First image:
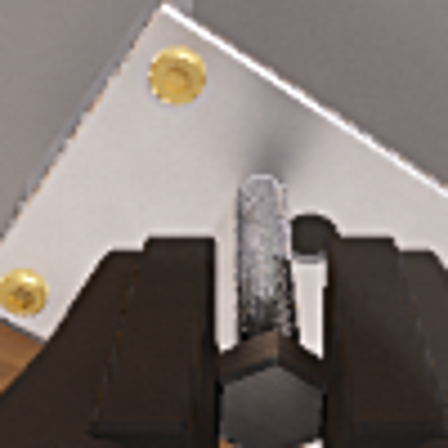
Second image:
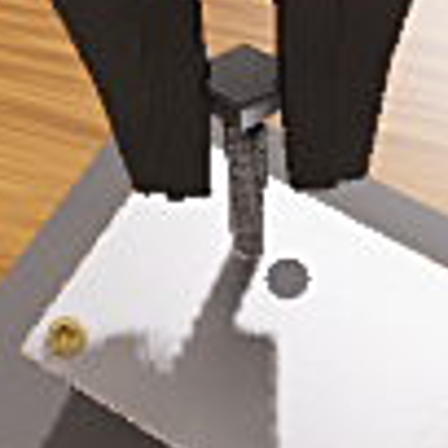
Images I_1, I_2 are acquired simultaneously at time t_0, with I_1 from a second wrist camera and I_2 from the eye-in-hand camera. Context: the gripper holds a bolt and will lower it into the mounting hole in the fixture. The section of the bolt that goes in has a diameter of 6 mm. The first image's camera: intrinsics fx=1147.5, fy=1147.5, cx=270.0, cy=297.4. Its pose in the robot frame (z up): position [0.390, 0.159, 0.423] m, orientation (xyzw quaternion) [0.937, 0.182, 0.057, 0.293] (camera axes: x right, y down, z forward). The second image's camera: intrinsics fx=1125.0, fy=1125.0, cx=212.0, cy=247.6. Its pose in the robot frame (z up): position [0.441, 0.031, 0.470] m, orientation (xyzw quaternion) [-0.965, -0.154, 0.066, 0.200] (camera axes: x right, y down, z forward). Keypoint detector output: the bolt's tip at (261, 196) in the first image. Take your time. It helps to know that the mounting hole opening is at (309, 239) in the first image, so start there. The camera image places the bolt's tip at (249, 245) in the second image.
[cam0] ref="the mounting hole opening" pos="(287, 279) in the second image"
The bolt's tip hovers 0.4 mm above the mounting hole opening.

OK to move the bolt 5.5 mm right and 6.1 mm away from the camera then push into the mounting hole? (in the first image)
No. Tilt the bolt's tail end 5° away from the camera, pivoting on its tip. Then make that move, and push it straight in.
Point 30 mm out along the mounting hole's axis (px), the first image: (318, 402)
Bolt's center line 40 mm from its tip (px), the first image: (270, 391)
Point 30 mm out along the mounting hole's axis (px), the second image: (286, 192)
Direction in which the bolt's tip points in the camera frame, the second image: [0.05, 0.49, 0.87]
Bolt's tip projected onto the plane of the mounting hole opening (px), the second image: (249, 246)
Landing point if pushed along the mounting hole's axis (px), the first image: (261, 195)
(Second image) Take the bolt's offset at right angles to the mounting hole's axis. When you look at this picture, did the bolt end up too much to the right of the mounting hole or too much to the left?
left
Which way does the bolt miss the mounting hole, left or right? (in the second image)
left
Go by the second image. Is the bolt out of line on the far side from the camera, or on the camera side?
On the far side from the camera, 5.8 mm.
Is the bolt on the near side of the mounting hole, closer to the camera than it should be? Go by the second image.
No
